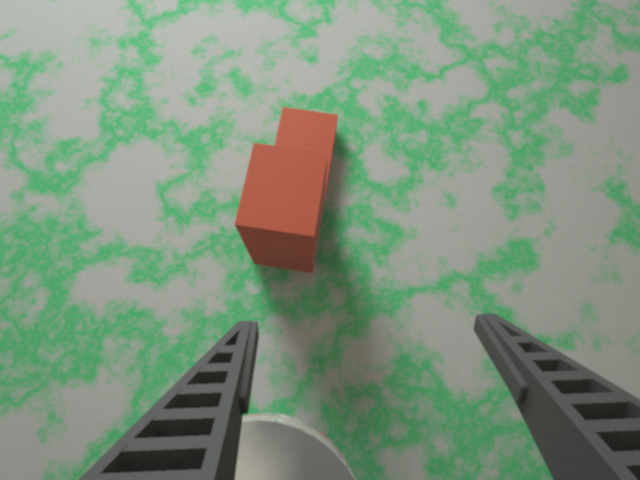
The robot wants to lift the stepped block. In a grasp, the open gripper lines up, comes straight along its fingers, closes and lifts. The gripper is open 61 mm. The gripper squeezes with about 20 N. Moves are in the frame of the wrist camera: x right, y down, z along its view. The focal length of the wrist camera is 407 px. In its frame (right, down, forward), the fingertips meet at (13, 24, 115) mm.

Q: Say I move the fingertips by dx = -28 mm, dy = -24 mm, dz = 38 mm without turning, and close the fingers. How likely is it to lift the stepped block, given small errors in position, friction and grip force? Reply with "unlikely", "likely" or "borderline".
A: unlikely

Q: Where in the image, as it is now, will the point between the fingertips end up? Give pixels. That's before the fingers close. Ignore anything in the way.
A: (280, 239)

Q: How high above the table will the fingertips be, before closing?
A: 54 mm
